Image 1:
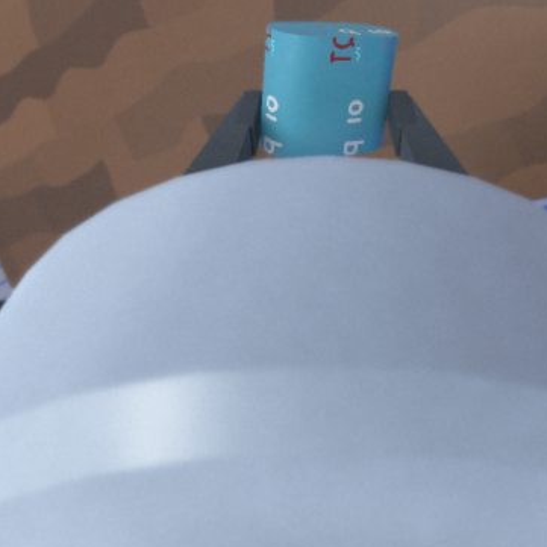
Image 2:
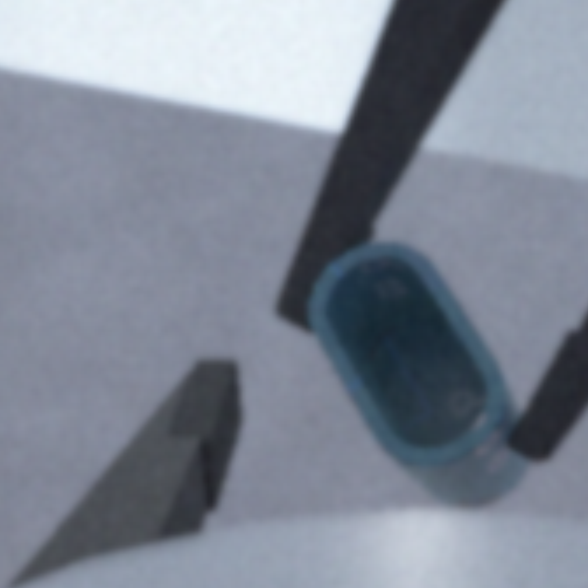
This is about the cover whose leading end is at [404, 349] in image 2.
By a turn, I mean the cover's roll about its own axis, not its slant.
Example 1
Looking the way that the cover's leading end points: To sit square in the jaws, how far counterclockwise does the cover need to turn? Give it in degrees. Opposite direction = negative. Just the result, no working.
-28

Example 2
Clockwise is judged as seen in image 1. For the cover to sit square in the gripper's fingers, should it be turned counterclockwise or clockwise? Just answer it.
Clockwise

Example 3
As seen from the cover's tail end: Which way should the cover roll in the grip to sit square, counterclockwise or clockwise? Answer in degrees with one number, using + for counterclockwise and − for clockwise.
-28

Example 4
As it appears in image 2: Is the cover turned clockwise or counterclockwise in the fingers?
Clockwise
